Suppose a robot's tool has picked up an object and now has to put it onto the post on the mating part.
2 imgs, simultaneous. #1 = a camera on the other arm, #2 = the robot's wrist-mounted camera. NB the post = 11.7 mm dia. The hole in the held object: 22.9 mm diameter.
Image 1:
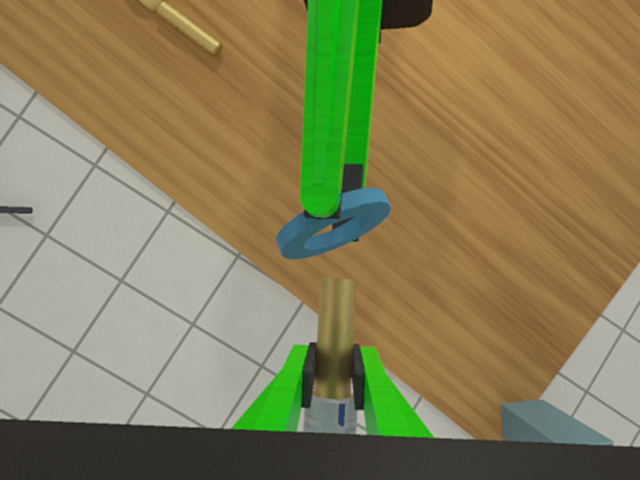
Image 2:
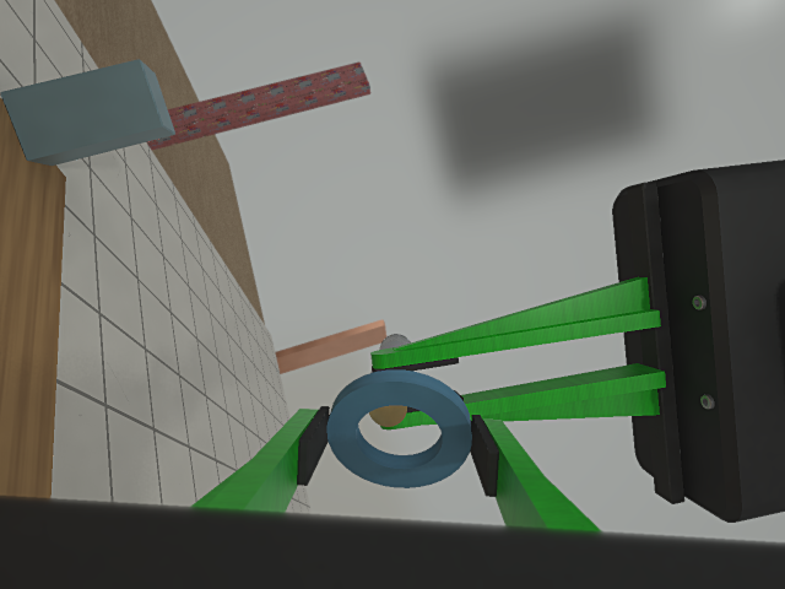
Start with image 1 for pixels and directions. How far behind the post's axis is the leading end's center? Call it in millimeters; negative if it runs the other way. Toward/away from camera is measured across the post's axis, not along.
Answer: -3.8

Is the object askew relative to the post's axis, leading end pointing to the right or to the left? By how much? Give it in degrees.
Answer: Right, 27°

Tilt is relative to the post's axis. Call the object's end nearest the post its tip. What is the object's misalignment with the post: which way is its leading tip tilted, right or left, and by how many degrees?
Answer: Right, 27 degrees

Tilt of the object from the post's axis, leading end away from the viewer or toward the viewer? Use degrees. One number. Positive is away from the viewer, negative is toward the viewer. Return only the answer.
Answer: -8

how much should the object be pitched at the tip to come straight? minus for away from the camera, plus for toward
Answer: -8°
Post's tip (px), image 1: (338, 279)
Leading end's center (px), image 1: (337, 233)
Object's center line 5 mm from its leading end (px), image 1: (330, 219)
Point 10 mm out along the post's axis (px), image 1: (340, 249)
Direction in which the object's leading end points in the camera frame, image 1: [0.39, 0.89, -0.25]
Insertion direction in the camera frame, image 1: [-0.06, 0.99, -0.14]
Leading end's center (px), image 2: (400, 425)
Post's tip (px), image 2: (387, 407)
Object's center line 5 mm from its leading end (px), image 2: (398, 438)
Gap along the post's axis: 14.6 mm
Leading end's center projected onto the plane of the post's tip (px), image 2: (400, 410)
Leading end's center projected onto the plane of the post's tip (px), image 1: (334, 278)

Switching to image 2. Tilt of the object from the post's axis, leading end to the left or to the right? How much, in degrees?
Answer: Right, 3°
